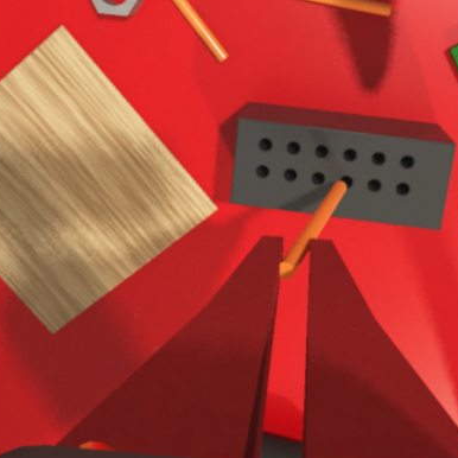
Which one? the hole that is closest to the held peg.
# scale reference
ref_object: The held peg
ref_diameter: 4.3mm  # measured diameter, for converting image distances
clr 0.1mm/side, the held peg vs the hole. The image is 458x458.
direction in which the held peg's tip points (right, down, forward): [0.31, -0.20, 0.93]
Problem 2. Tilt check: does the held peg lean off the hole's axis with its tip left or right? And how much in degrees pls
right, 13°
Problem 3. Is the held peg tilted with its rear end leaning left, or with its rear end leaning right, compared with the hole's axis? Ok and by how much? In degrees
left, 13°
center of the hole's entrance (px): (346, 182)
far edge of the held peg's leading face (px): (340, 193)
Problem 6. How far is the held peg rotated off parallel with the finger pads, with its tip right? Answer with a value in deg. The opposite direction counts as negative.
13
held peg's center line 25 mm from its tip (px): (324, 211)
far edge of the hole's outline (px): (346, 188)
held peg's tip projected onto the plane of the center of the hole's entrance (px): (339, 180)
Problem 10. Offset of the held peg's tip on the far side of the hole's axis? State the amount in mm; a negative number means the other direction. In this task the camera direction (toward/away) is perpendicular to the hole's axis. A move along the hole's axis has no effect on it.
-0.8
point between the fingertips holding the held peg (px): (296, 245)
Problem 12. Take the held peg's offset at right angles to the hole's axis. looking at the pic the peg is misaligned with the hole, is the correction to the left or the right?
to the right
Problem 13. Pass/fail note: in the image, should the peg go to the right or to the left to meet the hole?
To the right
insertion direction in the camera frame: [0.09, -0.22, 0.97]
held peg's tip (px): (340, 187)
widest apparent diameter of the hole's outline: 13 px
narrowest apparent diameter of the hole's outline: 12 px
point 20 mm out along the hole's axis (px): (349, 201)
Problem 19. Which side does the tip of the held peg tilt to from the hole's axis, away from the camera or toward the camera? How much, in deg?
away, 3°
